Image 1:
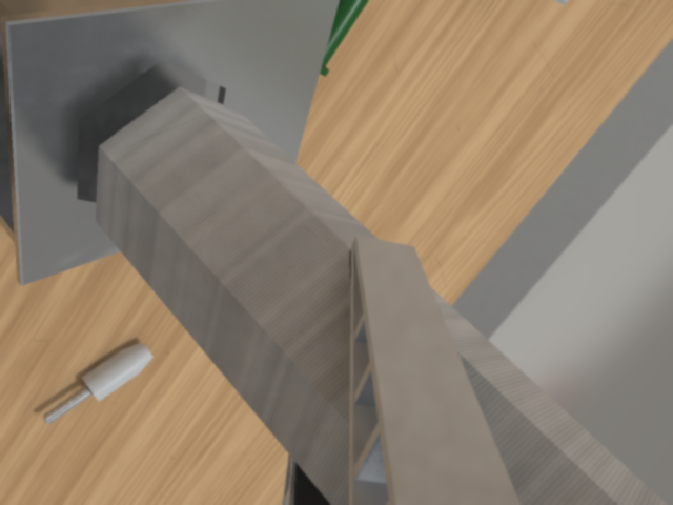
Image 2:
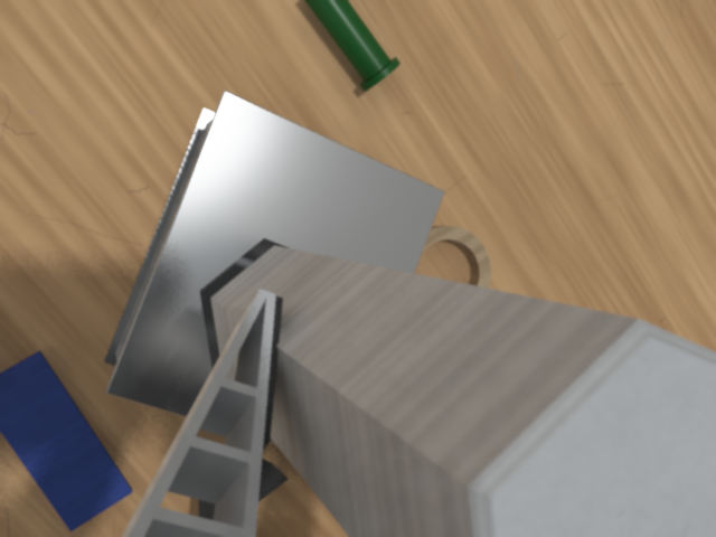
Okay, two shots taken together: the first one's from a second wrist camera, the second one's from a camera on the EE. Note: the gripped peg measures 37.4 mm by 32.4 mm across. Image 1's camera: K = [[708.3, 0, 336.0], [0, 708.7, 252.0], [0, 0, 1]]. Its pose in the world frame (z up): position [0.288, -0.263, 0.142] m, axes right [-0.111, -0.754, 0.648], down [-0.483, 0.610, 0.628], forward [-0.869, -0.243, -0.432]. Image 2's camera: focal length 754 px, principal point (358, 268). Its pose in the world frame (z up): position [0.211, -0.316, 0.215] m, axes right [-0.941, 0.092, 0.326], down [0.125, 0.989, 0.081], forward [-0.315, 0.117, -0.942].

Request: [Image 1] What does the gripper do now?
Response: Move the gripped peg 0.9 mm right and 0.6 mm to the near side. Then guide it straight in.
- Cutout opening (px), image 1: (153, 142)
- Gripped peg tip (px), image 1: (166, 161)
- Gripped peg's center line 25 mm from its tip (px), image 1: (237, 236)
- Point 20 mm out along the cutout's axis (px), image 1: (207, 199)
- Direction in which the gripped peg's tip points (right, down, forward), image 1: [-0.65, -0.63, 0.42]
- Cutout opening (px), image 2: (276, 317)
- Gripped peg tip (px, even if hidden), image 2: (284, 323)
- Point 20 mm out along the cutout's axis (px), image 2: (296, 331)
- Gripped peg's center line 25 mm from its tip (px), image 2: (314, 341)
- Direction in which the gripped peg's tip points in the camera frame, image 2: [-0.34, -0.08, 0.94]
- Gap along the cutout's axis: 5.5 mm
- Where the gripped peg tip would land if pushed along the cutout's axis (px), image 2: (279, 320)
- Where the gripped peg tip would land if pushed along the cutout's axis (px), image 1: (152, 146)
